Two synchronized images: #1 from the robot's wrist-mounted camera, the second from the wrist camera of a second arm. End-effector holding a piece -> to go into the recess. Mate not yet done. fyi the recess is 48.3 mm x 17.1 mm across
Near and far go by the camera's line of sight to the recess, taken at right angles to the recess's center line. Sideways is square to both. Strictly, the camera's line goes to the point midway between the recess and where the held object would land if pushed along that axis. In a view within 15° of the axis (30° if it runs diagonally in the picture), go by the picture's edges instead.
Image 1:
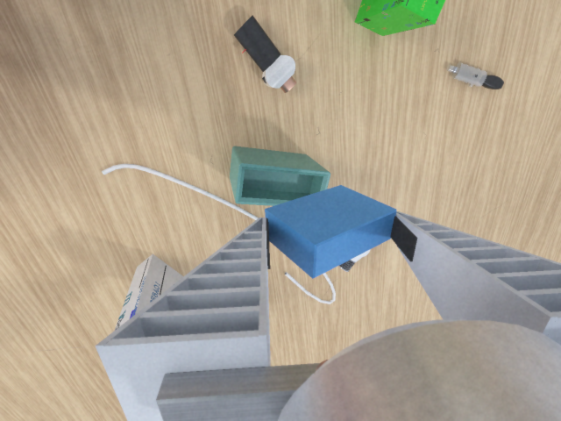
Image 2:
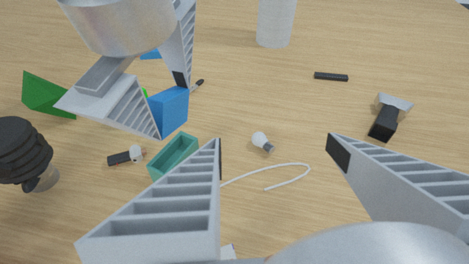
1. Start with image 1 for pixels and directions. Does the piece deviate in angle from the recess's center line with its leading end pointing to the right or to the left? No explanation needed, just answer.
left
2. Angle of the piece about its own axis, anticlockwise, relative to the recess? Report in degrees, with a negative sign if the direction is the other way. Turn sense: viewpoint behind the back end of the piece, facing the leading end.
11
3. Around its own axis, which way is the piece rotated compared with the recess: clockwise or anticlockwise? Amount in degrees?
11° anticlockwise
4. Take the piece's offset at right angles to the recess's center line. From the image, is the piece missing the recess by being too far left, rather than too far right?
No
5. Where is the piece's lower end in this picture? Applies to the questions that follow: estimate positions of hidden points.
[304, 209]
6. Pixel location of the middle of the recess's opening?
[284, 187]
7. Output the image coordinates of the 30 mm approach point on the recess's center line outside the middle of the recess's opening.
[299, 209]
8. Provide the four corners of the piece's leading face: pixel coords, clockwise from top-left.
[265, 209], [339, 185], [336, 209], [266, 236]
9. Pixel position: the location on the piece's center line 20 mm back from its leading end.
[333, 226]
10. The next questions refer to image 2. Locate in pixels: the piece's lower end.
[168, 128]
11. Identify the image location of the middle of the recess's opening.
[173, 151]
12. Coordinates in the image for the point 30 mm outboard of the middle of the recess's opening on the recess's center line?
[167, 130]
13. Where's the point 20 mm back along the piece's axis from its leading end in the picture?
[169, 108]
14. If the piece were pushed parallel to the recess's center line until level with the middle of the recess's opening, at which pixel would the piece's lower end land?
[174, 149]
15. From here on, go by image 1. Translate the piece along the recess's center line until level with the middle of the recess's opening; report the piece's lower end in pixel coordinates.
[288, 187]
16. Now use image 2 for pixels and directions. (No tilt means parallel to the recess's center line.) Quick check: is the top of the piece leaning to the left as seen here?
No.
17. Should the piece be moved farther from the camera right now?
No
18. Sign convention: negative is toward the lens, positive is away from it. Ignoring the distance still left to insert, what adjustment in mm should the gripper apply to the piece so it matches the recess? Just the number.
-1.9
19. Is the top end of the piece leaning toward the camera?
No
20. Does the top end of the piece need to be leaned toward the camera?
Yes
